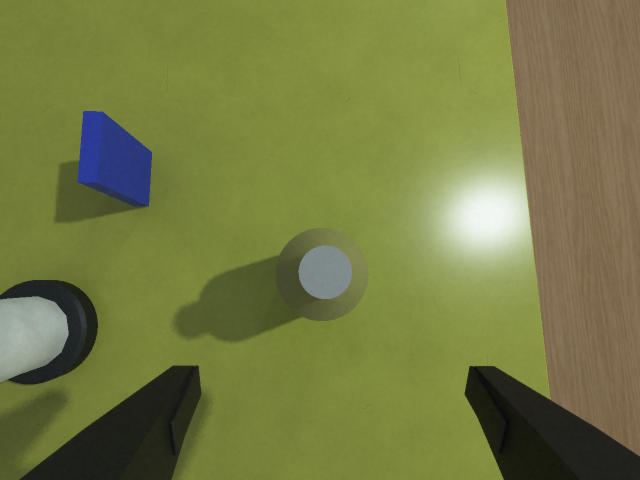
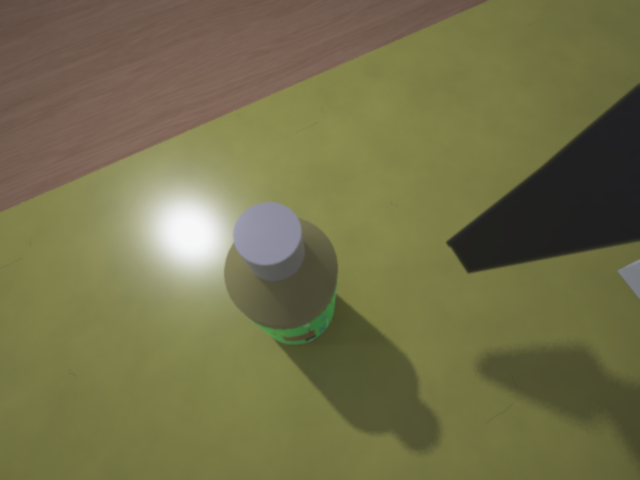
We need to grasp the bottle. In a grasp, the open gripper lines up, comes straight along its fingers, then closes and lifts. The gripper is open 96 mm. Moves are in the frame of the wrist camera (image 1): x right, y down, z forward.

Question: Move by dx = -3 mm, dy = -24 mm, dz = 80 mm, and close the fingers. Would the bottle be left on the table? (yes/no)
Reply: no

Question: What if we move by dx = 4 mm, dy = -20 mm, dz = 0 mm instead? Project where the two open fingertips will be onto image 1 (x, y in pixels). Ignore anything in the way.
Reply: (210, 324) and (476, 325)

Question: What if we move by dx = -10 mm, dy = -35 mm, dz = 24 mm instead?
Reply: (195, 275) and (420, 277)

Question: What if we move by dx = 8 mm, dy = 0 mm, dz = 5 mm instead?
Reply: (225, 374) and (481, 374)

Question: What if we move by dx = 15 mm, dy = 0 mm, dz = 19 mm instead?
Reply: (251, 362) and (483, 362)

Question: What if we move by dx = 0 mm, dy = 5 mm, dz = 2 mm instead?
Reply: (201, 391) and (464, 391)

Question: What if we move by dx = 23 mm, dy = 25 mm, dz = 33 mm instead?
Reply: (276, 407) and (488, 407)

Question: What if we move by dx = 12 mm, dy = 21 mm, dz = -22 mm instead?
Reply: (215, 478) and (534, 476)
